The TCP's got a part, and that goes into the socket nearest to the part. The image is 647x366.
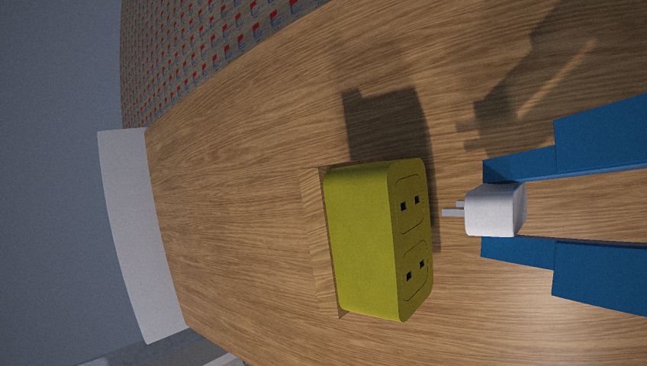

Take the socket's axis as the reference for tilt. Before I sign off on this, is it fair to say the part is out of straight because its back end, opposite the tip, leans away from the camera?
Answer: No
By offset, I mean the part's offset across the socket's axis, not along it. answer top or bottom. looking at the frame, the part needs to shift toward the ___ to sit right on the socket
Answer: top
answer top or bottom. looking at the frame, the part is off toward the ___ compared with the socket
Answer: bottom
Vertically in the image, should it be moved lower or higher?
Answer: Higher
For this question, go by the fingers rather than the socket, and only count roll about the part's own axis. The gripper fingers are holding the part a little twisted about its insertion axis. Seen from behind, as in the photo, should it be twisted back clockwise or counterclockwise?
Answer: Clockwise
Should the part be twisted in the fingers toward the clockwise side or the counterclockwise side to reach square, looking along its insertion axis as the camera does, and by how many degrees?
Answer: the clockwise side, 13.8 degrees
